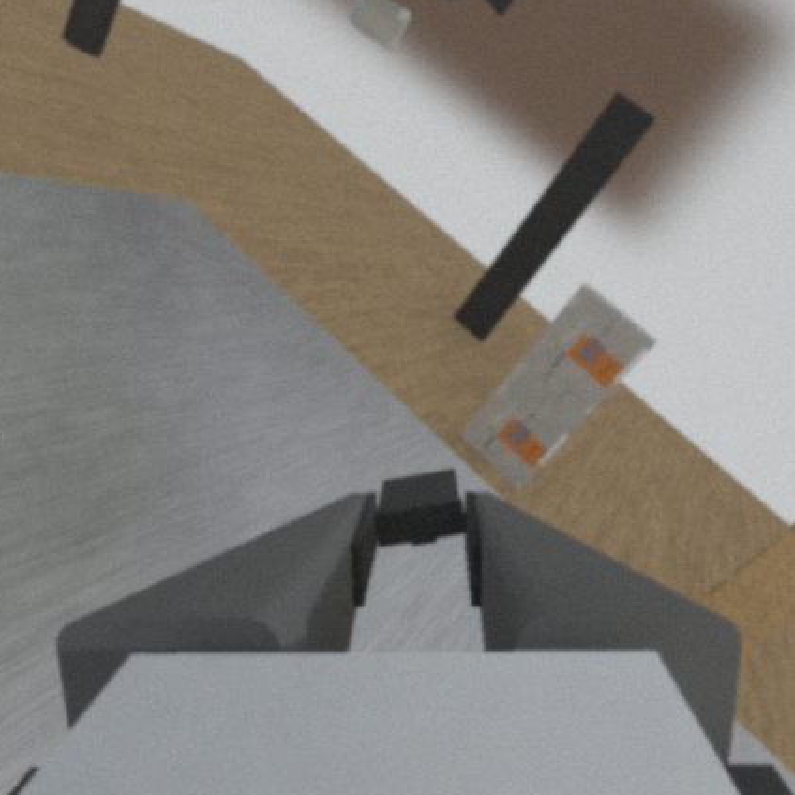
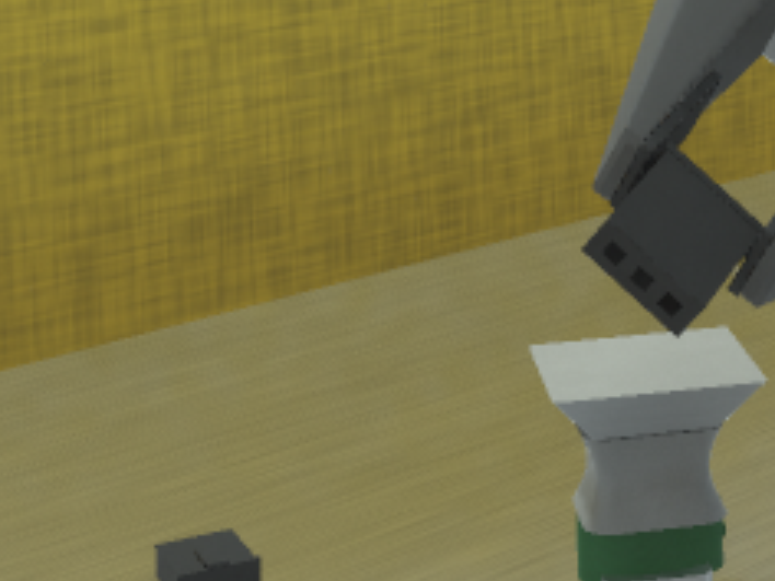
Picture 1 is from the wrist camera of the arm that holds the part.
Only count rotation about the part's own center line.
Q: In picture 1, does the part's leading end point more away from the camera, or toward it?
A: away
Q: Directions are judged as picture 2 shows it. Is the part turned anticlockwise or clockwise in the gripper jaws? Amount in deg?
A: 9° clockwise
